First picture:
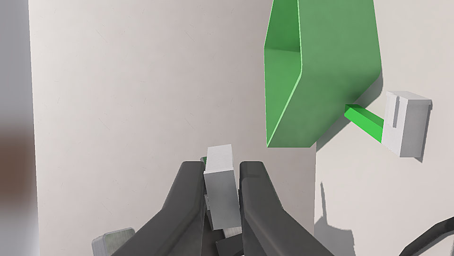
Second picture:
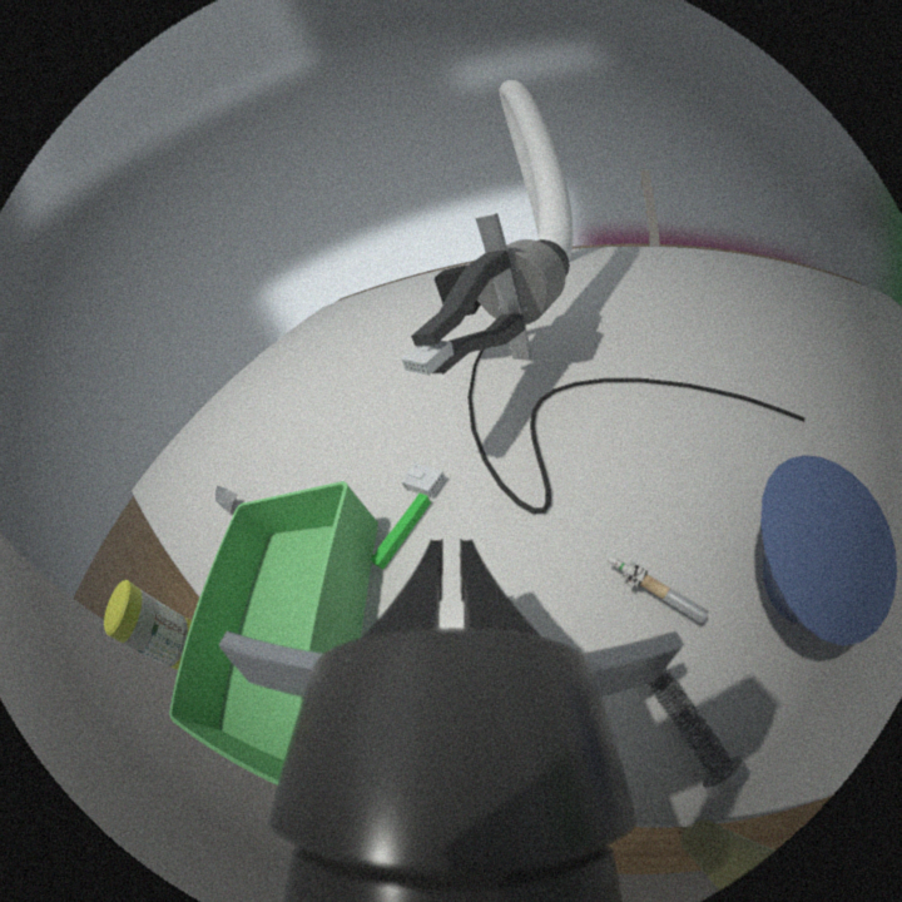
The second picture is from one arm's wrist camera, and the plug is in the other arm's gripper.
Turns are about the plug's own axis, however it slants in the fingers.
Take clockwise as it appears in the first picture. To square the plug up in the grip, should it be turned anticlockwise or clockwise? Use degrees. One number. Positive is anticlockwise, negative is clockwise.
-9
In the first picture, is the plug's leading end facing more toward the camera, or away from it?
away
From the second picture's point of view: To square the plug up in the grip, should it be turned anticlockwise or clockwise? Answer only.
anticlockwise
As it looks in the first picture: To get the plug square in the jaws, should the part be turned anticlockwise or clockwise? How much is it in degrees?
clockwise, 9°
